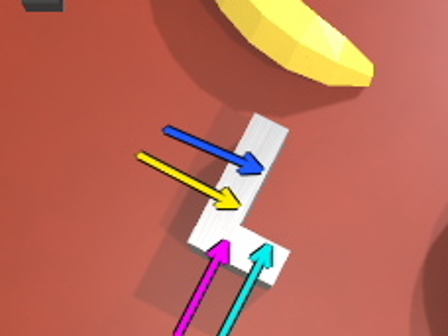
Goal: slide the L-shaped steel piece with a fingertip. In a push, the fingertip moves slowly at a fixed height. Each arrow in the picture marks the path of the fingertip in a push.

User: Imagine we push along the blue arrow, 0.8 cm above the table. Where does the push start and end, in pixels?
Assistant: From (166, 129) to (258, 169)

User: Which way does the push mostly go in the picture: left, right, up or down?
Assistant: right

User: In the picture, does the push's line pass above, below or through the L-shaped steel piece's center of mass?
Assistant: Above it

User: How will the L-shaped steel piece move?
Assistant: It slides, and turns clockwise by about 30° (seen from above).
